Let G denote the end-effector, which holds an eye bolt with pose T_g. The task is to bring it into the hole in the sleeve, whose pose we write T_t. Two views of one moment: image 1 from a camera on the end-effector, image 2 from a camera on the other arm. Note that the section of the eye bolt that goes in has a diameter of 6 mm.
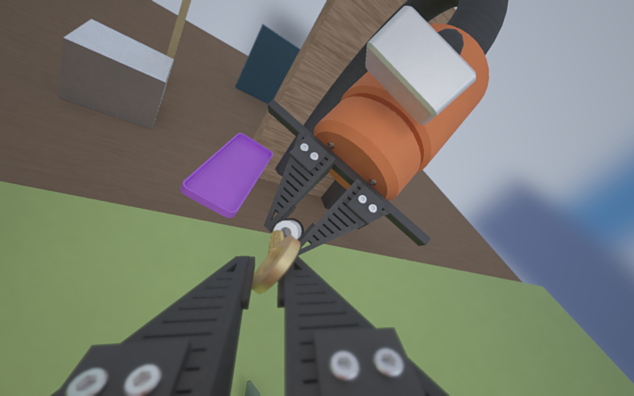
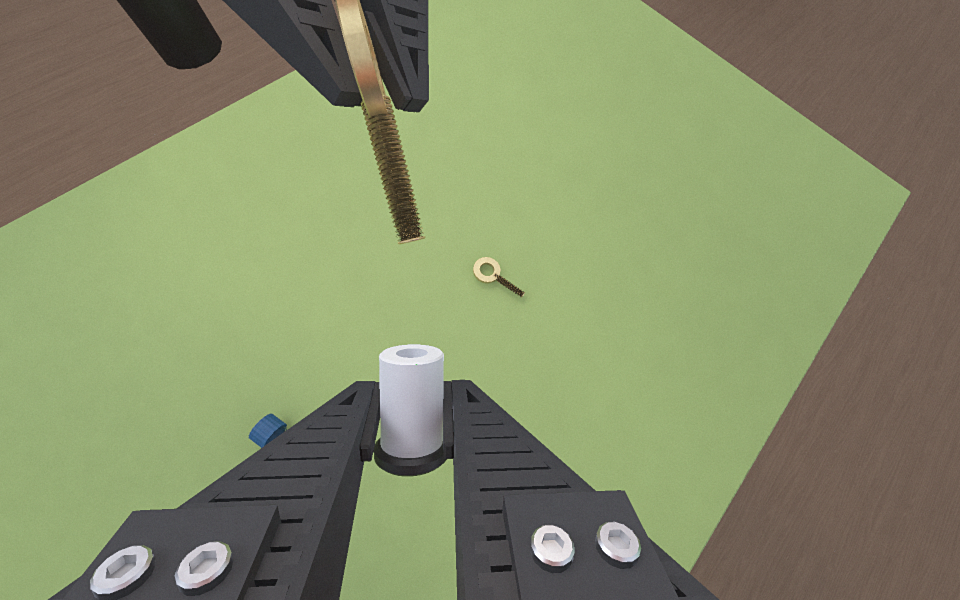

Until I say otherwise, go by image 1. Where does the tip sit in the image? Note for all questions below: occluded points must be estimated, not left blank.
[277, 235]

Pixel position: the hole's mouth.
[285, 233]

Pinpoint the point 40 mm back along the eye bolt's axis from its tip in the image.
[274, 269]

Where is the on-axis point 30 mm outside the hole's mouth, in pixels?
[274, 236]

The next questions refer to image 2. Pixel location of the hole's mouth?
[411, 352]

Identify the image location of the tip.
[412, 241]

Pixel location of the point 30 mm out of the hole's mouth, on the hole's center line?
[411, 209]

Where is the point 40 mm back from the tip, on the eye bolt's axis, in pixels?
[357, 33]

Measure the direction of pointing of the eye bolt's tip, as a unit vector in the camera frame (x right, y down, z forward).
[0.23, 0.96, 0.15]

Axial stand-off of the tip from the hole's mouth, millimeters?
23.6 mm

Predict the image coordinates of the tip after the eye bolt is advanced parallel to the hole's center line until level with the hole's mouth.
[412, 353]

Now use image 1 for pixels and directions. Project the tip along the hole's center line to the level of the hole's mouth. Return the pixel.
[285, 232]

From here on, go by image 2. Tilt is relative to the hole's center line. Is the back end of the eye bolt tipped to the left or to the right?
left

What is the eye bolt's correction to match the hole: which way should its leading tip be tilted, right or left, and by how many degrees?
Left, 14 degrees

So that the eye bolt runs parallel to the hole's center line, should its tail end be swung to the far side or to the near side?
Near side
